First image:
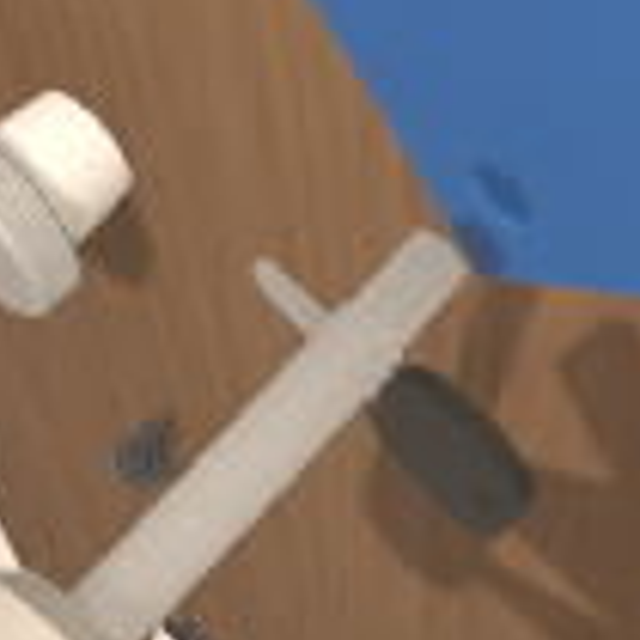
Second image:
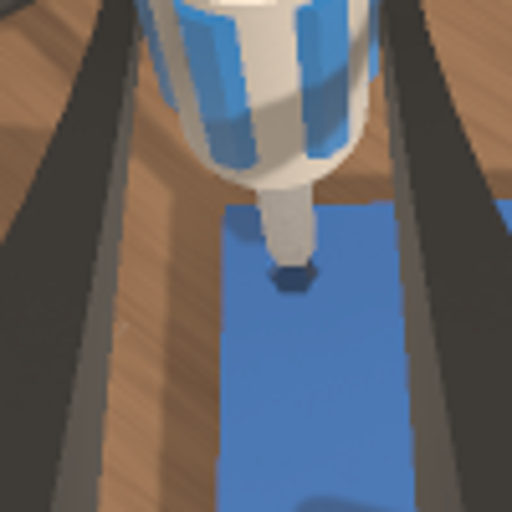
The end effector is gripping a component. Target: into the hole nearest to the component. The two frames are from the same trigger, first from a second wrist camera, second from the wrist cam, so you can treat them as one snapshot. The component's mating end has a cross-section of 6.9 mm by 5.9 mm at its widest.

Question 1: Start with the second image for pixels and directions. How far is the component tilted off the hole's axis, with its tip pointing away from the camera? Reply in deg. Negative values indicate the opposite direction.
+1
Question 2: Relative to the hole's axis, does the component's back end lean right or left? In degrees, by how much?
Left, 4°
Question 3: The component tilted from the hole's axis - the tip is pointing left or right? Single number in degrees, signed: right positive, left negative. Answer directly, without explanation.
+4
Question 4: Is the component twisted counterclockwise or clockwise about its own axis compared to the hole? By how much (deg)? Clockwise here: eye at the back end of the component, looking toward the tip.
Unclear from this view: somewhere between 7° clockwise and 21° counterclockwise. A closer look or another angle would help.
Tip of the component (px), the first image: (441, 253)
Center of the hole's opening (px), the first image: (500, 196)
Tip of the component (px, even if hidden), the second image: (291, 248)
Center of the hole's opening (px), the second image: (292, 270)
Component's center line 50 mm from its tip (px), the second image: (272, 98)
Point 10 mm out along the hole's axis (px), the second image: (294, 247)
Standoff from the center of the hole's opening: 8 mm
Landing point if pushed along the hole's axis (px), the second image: (290, 266)
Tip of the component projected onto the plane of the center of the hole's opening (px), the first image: (497, 198)
